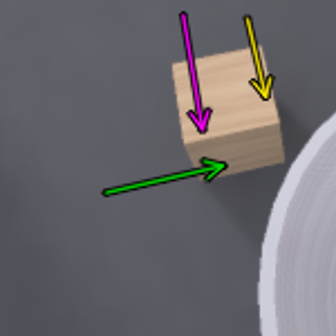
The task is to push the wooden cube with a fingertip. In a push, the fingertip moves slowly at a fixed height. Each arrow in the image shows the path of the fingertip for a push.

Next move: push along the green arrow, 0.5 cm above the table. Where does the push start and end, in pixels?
From (105, 192) to (223, 165)

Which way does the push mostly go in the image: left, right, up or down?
right

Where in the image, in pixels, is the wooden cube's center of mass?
(230, 114)

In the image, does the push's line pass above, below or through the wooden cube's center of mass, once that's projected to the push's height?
Below it

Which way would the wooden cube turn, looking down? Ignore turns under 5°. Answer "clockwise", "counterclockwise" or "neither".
counterclockwise
